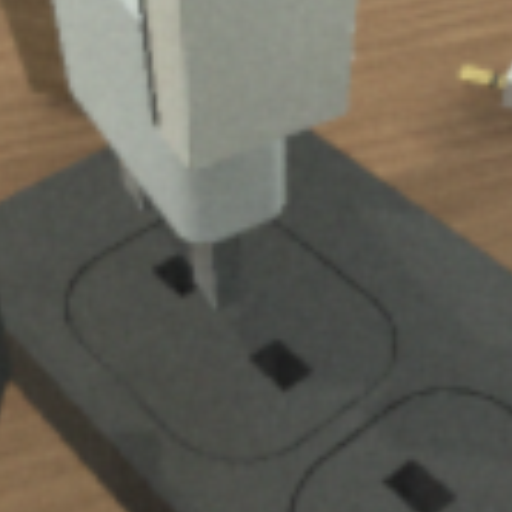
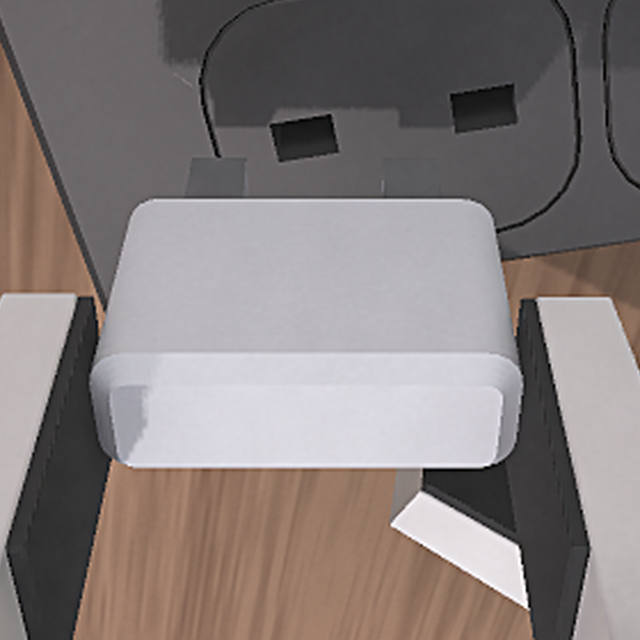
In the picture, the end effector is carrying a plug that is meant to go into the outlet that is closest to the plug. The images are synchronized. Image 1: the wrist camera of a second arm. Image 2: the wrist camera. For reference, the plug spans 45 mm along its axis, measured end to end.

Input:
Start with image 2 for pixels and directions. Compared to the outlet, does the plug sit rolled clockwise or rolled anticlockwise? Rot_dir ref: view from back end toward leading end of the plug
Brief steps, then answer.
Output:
Across its leading end, its midline runs from (193, 170) to (436, 171)
Matched to the outlet, that would run from (197, 189) to (435, 151)
So it's rolled about 11° clockwise
Answer: clockwise
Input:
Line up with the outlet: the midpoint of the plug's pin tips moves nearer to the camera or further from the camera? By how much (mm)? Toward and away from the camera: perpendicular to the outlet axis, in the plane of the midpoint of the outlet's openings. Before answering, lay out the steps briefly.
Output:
Image 2: leading end at (315, 170), outlet at (393, 124)
Image 1: leading end at (181, 241), outlet at (228, 318)
Let g be the gap along the axis, d the offset away from image 2's camera, and s the offset to the right in image 2
s ≈ -9.5 mm
In image 2 it looks 4.6 mm out along the axis: 0.46 g + 0.88 d + 0.06 s = 4.6
In image 1 it looks 10.9 mm out along the axis: 0.66 g - 0.34 d - 0.66 s = 10.9
Solving: g = 7.9 mm, d = 1.7 mm
Answer: nearer, 1.7 mm
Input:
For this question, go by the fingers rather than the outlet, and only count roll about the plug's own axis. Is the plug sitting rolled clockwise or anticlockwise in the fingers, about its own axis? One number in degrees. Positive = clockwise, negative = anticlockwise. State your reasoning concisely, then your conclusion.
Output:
Across its leading end, its midline runs from (193, 170) to (436, 171)
Square in the fingers, that would run from (193, 169) to (436, 171)
So it's rolled about 0°
Answer: 0
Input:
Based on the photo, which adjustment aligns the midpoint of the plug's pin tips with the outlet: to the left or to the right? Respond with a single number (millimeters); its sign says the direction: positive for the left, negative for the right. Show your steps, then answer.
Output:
Leading end at (315, 170), outlet at (393, 124)
Gap along the axis ≈ 7.8 mm
Pushed straight in, it lands at (316, 138)
Its miss has a component of 77.8 px to the left
Scale that way ≈ 8.23 px/mm
Offset = 77.8 / 8.23 = 9.5 mm
Answer: -9.5
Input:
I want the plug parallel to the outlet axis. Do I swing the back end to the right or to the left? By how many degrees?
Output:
0°
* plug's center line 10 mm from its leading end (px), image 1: (175, 186)
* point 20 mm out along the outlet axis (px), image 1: (222, 210)
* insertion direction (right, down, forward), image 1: [-0.02, 0.68, 0.73]
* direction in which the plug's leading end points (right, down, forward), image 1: [-0.02, 0.68, 0.73]
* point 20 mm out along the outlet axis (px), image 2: (400, 211)
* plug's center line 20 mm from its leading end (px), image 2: (312, 267)
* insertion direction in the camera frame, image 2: [-0.01, -0.62, 0.78]
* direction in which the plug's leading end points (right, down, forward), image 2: [-0.01, -0.62, 0.78]
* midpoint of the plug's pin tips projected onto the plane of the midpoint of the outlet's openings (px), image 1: (185, 281)
